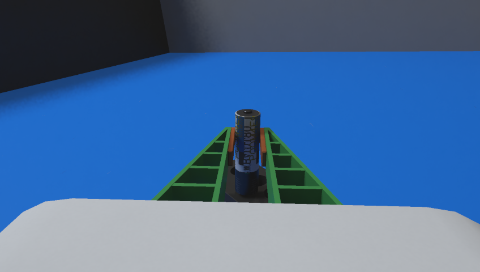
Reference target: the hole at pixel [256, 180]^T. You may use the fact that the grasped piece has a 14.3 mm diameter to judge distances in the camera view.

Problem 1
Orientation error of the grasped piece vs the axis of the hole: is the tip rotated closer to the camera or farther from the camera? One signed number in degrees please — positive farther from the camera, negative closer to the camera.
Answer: 0
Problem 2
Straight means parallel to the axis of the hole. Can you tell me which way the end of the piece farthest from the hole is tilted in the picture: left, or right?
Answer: Right
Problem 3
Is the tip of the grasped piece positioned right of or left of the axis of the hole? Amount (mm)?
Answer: left, 7 mm
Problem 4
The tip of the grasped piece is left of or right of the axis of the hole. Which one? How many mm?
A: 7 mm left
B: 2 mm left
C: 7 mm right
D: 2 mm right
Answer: A
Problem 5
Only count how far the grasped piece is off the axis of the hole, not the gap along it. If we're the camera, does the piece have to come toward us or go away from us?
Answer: away from us
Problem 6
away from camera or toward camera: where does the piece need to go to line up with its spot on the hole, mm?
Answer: away from camera, 12 mm
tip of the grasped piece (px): (246, 189)
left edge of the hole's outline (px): (245, 181)
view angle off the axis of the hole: 59°
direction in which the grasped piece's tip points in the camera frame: [0.00, 0.93, 0.38]
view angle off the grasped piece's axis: 58°
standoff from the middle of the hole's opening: 2 mm
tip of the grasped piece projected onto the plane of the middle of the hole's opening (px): (246, 191)
